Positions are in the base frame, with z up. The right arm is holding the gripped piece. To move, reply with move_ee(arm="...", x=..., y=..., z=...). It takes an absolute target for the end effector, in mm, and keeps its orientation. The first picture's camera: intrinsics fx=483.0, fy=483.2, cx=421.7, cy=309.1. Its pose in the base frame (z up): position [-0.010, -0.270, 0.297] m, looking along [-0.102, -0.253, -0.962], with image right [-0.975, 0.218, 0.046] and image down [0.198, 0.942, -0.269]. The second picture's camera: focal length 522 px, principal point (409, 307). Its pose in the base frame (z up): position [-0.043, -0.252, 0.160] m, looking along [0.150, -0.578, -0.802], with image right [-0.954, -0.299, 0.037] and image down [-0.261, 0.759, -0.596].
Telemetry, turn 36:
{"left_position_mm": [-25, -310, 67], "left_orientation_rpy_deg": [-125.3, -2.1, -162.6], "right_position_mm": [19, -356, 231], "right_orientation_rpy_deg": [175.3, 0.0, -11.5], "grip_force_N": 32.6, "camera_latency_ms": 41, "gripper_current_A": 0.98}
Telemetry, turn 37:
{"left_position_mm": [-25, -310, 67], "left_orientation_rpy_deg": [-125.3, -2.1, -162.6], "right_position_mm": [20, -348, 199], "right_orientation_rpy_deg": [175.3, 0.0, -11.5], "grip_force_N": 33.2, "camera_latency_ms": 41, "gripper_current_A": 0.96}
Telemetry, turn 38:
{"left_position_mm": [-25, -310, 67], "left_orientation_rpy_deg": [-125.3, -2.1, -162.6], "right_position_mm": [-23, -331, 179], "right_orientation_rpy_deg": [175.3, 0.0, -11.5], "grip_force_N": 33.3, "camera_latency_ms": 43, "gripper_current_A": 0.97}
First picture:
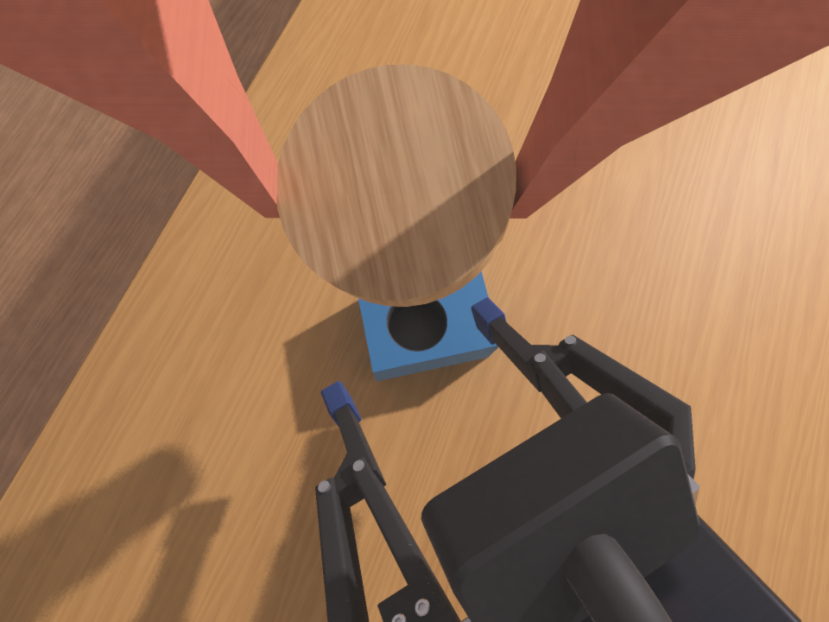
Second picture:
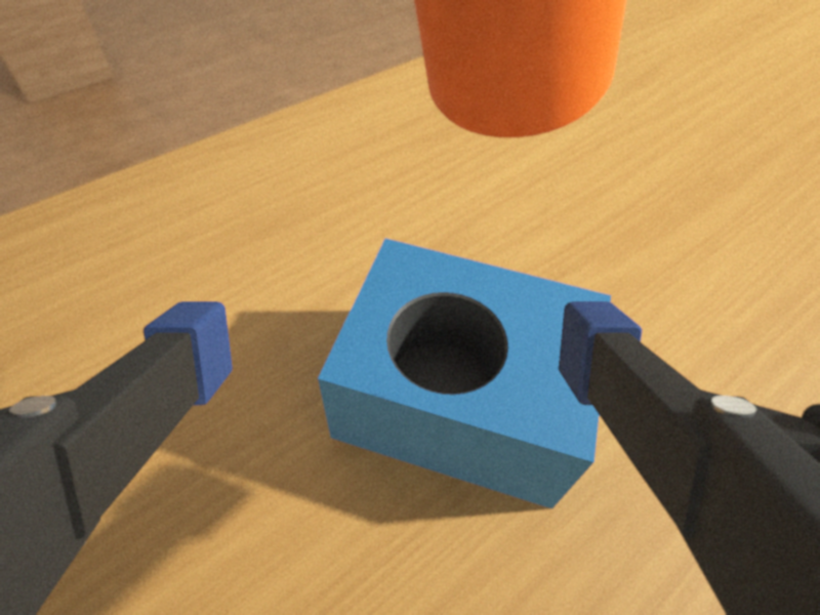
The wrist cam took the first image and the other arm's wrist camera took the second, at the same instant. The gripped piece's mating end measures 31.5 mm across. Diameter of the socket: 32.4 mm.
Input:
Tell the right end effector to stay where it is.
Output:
move_ee(arm="right", x=-23, y=-331, z=179)

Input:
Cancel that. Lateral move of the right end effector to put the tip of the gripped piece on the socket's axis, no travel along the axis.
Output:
move_ee(arm="right", x=-20, y=-321, z=179)

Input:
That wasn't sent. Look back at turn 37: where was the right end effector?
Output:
[20, -348, 199]

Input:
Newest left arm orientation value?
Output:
[-125.3, -2.1, -162.6]
